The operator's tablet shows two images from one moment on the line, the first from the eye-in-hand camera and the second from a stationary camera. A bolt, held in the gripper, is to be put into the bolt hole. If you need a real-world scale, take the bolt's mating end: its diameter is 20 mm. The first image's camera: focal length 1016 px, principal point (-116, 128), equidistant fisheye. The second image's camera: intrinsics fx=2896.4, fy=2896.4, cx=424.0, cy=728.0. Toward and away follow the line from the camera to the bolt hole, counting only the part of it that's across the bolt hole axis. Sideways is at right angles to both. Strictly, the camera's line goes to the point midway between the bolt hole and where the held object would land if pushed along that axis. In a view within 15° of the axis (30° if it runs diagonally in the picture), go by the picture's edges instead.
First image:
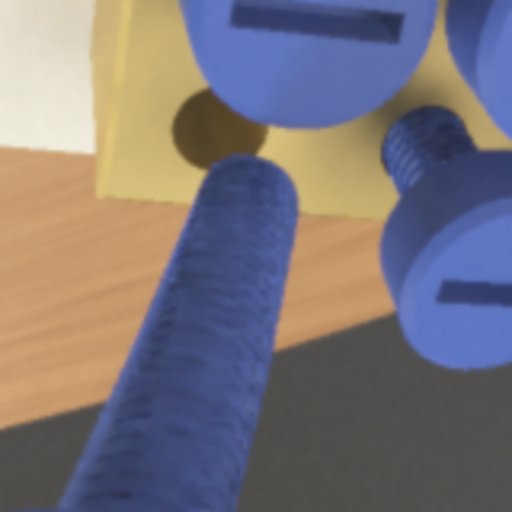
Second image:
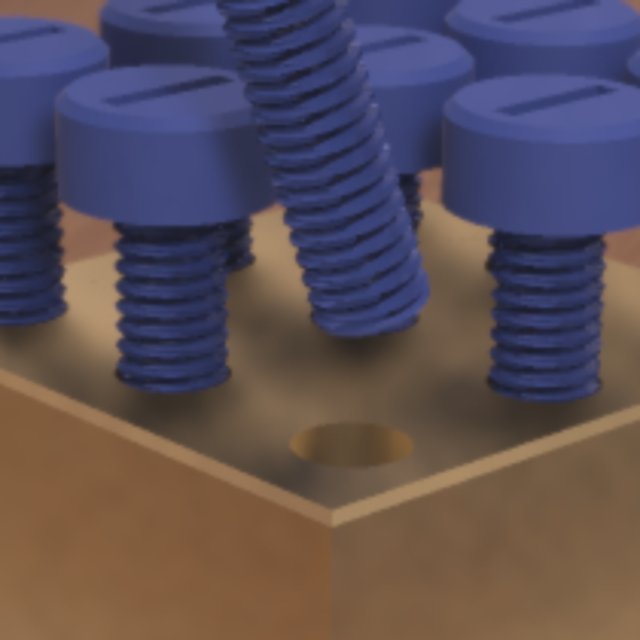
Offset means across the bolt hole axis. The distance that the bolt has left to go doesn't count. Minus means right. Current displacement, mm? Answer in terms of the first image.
-1.8 mm

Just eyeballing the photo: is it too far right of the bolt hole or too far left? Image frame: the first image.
It's too far right.

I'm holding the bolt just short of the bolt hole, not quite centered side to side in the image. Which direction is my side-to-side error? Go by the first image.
Rightward.

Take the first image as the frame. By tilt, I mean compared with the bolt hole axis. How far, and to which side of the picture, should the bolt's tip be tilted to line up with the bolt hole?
13° to the left

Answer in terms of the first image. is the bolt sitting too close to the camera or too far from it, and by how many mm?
too far from the camera, 2.8 mm

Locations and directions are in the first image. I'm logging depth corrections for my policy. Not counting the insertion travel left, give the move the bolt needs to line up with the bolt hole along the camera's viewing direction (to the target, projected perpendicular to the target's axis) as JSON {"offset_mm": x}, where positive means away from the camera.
{"offset_mm": -2.8}

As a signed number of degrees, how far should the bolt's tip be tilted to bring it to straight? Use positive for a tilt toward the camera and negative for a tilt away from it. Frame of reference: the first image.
+12°

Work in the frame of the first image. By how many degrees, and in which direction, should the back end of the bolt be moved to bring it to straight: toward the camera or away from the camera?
12°, away from the camera

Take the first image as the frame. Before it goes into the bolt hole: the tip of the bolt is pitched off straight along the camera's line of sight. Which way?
Away from the lens
